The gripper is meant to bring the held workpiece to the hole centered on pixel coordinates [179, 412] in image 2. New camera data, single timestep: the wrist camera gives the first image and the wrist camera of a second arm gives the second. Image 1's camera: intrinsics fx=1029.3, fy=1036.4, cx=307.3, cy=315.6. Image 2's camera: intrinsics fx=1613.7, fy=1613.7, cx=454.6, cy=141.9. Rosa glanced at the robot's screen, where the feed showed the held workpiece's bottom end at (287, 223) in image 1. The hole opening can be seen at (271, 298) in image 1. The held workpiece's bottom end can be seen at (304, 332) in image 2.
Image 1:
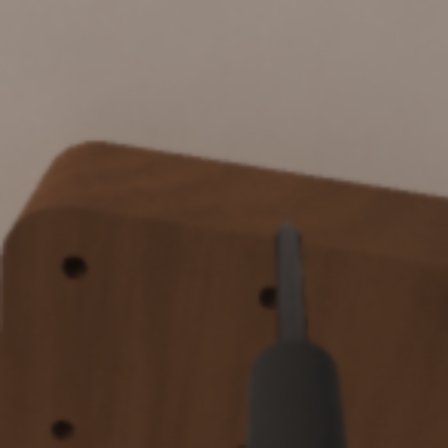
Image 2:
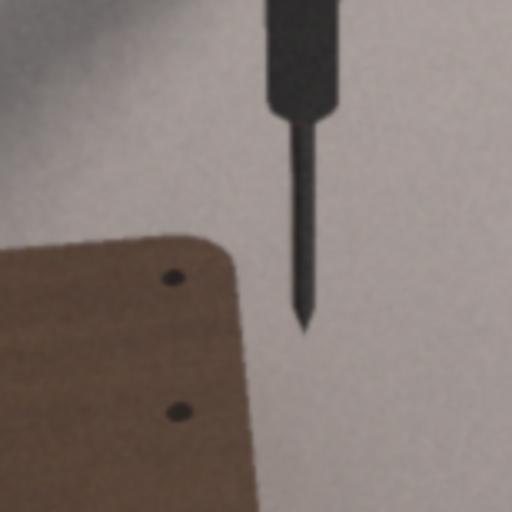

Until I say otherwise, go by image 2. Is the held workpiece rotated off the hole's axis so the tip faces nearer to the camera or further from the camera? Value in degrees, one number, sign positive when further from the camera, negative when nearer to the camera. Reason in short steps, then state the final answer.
If it were straight, the held workpiece would be seen about 48° from end-on
It's seen about 46° from end-on
Its rear end leans 48 - 46 = 2° nearer to the camera, so its tip points further from the camera
=> 2
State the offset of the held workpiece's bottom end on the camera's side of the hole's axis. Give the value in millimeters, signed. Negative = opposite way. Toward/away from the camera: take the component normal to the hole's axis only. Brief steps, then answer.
Image 2: tip at (304, 332), hole at (179, 412)
Image 1: tip at (287, 223), hole at (271, 298)
Let g be the gap along the axis, d the offset away from image 2's camera, and s the offset to the right in image 2
s ≈ 18.0 mm
In image 2 it looks 8.7 mm out along the axis: 0.72 g + 0.7 d - 0.04 s = 8.7
In image 1 it looks 1.4 mm across the axis (right is positive): -0.99 d + 0.11 s = 1.4
Solving: g = 12.5 mm, d = 0.6 mm
=> -0.6
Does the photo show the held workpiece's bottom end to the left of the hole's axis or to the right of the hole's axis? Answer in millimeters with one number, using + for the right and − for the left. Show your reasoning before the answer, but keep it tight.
Tip at (304, 332), hole at (179, 412)
Gap along the axis ≈ 12.6 mm
Pushed straight in, it lands at (306, 397)
Its miss has a component of 127.7 px to the right
Scale that way ≈ 7.11 px/mm
Offset = 127.7 / 7.11 = 18.0 mm
=> 18.0
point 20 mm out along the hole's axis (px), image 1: (267, 368)
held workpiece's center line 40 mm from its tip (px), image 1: (294, 383)
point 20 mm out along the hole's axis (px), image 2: (168, 305)
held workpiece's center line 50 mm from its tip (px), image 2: (302, 28)
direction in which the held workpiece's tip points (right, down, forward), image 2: [-0.05, 0.80, 0.60]
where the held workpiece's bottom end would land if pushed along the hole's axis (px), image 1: (288, 187)
